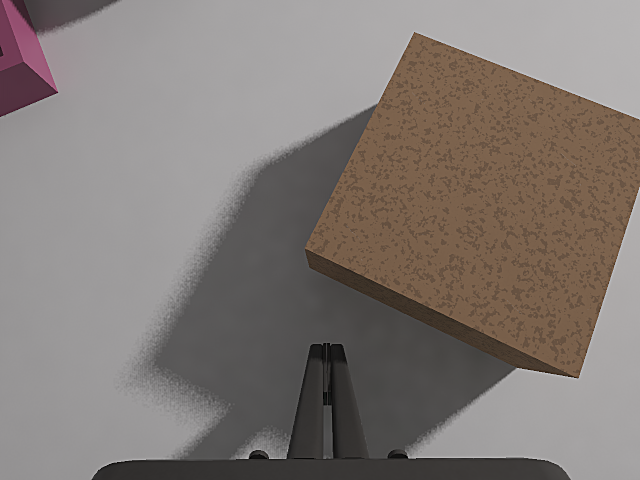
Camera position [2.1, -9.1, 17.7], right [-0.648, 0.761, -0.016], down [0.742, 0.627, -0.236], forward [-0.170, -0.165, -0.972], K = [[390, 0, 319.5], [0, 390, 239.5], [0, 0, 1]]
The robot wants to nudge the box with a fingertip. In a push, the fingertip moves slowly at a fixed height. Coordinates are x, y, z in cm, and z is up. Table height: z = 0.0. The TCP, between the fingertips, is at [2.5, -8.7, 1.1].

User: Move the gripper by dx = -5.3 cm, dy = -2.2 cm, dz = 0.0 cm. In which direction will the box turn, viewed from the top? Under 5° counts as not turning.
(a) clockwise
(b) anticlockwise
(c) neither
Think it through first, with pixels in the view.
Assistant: The push goes from [326, 349] to [364, 221].
In the view, it goes mostly up.
The center of mass is at [467, 204]. Projected to the push's height, it's at [458, 211].
The push's line passes left of the center of mass.
Pushing up, left of the center of mass, turns it clockwise.
Answer: a
